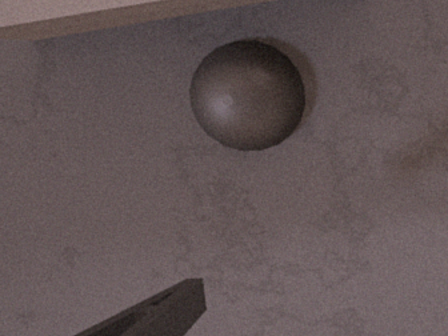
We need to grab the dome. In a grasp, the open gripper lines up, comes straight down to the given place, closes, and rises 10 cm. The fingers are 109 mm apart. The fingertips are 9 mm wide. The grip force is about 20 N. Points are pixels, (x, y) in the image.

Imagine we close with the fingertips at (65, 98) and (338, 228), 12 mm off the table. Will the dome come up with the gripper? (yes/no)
no
